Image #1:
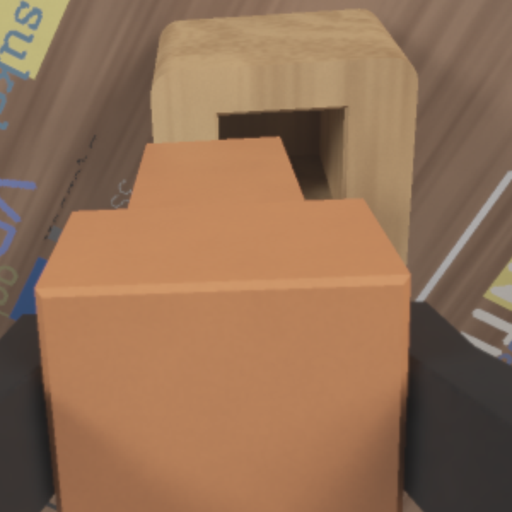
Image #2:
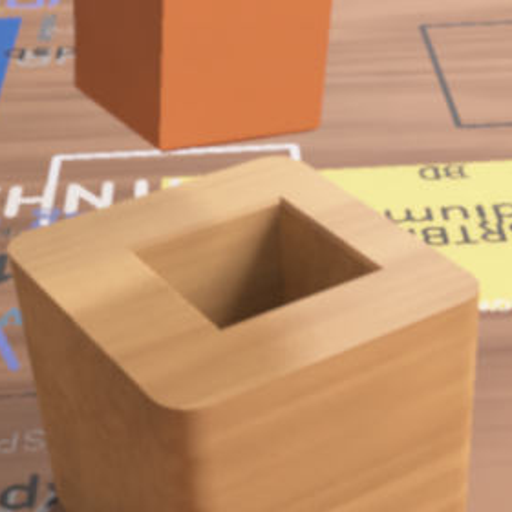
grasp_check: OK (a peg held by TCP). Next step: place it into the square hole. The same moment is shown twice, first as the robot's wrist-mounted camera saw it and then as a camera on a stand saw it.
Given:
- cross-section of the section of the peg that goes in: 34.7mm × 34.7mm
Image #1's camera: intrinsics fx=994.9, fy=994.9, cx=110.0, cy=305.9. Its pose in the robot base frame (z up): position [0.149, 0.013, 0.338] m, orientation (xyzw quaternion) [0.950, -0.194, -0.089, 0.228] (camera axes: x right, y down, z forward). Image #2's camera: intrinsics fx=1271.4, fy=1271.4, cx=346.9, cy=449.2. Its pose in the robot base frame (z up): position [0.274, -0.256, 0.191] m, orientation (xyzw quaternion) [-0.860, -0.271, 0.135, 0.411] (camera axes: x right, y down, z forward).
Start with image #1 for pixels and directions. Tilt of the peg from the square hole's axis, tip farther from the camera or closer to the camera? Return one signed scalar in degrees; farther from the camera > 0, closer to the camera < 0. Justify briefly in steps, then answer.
If it were straight, the peg would be seen about 22° from end-on
It's seen about 14° from end-on
Its back end leans 22 - 14 = 8° closer to the camera, so its tip points farther from the camera
Answer: 8
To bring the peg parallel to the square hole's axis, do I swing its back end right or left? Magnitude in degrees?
1 degree left
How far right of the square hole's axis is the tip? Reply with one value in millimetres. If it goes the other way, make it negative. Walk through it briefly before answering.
Tip at (214, 203), square hole at (281, 172)
Gap along the axis ≈ 23.1 mm
Pushed straight in, it lands at (213, 173)
Its miss has a component of 66.9 px left
Scale that way ≈ 3.51 px/mm
Offset = 66.9 / 3.51 = 19.1 mm
Answer: -19.1
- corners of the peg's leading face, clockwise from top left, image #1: (151, 147), (274, 140), (276, 258), (158, 263)
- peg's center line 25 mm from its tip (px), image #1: (215, 228)
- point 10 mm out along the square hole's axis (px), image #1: (283, 184)
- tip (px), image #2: (196, 112)
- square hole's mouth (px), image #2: (252, 258)
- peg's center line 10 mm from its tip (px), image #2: (198, 61)
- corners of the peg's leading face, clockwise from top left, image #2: (82, 93), (225, 77), (310, 131), (162, 153)
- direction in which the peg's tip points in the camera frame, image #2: [-0.11, 0.82, 0.56]
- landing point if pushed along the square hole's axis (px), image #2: (205, 218)
